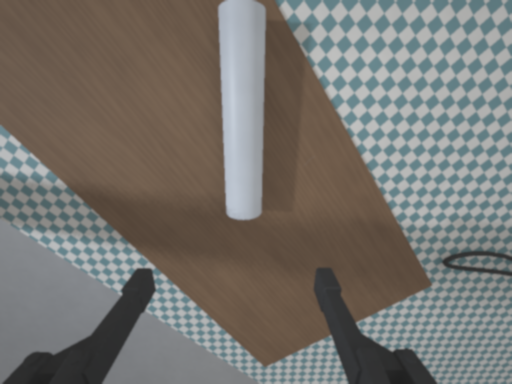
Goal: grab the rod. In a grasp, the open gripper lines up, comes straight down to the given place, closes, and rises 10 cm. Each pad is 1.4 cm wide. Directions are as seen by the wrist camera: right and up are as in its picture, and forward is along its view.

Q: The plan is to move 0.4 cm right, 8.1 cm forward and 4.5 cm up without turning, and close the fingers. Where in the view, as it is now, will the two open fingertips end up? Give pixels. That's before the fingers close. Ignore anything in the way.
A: (197, 198) and (296, 199)

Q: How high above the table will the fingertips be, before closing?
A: 3.1 cm

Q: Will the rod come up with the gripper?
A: No.

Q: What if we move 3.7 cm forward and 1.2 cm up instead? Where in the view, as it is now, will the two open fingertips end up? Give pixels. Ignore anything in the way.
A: (177, 244) and (301, 244)

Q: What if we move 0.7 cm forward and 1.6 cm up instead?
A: (159, 249) and (311, 249)

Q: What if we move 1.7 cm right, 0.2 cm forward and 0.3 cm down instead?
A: (184, 283) and (342, 282)

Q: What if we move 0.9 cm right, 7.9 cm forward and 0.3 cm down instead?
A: (202, 248) and (302, 248)
